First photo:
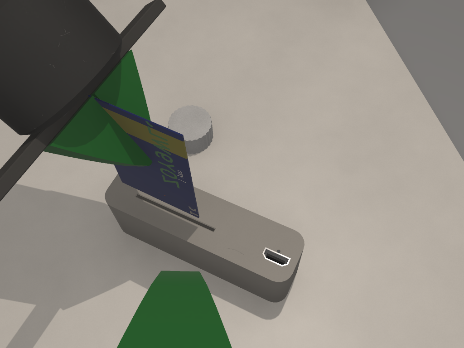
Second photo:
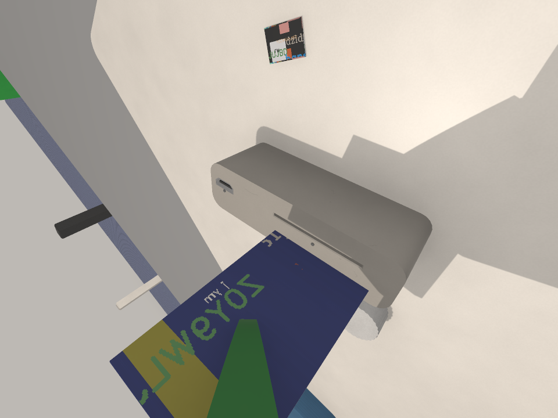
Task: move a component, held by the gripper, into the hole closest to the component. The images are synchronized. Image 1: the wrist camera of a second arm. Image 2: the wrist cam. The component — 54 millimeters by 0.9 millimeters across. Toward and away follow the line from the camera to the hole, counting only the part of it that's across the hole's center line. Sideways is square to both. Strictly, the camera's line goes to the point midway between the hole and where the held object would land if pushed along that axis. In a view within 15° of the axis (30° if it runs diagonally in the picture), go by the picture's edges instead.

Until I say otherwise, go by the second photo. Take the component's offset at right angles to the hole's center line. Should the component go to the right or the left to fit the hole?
It should go to the left.
